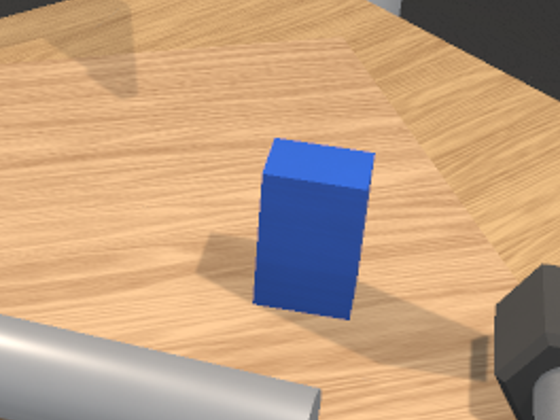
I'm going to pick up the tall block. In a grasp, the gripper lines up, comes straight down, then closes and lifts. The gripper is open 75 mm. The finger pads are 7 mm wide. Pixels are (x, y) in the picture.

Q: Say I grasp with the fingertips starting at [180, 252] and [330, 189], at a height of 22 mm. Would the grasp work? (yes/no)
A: no
